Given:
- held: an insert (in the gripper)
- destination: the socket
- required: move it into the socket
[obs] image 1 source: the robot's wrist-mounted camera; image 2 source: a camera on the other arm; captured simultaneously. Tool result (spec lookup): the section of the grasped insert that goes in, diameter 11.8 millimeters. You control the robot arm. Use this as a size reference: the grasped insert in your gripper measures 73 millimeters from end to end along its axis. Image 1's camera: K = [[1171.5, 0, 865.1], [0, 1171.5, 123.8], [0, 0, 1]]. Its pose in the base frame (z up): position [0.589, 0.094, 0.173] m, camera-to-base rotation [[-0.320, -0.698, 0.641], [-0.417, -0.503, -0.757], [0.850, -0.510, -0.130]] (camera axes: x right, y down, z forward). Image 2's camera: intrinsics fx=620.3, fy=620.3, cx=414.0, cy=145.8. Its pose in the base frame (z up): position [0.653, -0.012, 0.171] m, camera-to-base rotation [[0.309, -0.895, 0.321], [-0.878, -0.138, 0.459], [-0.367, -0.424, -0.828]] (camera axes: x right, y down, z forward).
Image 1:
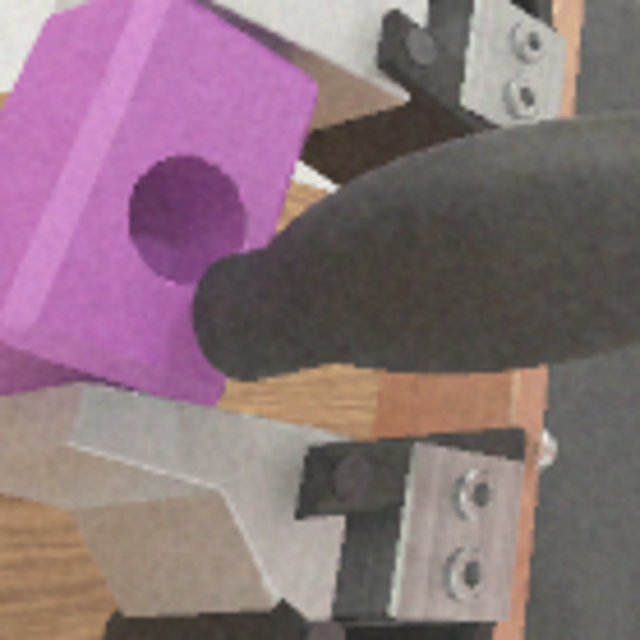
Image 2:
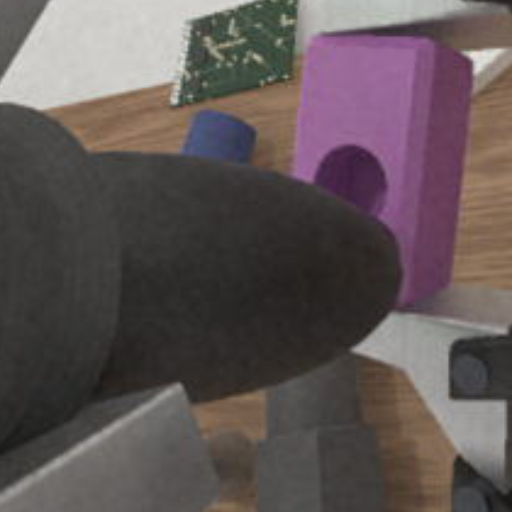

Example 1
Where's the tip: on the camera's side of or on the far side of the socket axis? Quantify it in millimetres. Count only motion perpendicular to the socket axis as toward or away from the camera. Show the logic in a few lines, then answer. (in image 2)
Image 2: tip at (358, 259), socket at (348, 188)
Image 1: tip at (239, 318), socket at (192, 220)
Let g be the gap along the axis, d the offset away from image 2's camera, and s the offset downward in image 2
s ≈ 9.4 mm
In image 2 it looks -0.8 mm out along the axis: 0.55 g + 0.83 d - 0.08 s = -0.8
In image 1 it looks 1.7 mm out along the axis: 0.62 g - 0.74 d - 0.27 s = 1.7
Solving: g = 3.8 mm, d = -2.6 mm
So: 2.6 mm to the camera's side
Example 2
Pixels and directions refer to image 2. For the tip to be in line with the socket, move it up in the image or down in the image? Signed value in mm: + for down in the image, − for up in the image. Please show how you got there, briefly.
Tip at (358, 259), socket at (348, 188)
Gap along the axis ≈ 3.8 mm
Pushed straight in, it lands at (373, 255)
Its miss has a component of 69.7 px down in the image
Scale that way ≈ 7.43 px/mm
Offset = 69.7 / 7.43 = 9.4 mm
So: -9.4
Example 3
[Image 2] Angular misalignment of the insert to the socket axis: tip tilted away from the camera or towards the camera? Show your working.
If it were straight, the insert would be seen about 33° from end-on
It's seen about 23° from end-on
Its rear end leans 33 - 23 = 10° towards the camera, so its tip points away from the camera
So: away
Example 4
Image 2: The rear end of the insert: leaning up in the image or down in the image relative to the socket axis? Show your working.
Tip at (358, 259)
30 mm back along its center line: (217, 268)
If it were straight, that would be at (169, 305)
The difference has a component of 31.6 px up in the image
At about 12.08 px/mm, that's 31.6 / 12.08 = 2.6 mm
Its rear end leans asin(2.6 / 30) = 5° that way, so its tip points down in the image
So: up
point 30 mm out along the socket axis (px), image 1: (443, 163)
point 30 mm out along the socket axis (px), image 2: (173, 198)
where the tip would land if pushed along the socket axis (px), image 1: (209, 323)
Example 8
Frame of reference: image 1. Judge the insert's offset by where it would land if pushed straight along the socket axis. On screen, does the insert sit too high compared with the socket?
No
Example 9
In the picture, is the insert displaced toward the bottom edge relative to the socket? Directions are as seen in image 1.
Yes
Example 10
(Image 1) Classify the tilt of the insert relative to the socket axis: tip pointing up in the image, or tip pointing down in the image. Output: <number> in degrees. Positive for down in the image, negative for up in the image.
2
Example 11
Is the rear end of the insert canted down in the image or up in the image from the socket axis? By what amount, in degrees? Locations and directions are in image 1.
2° up
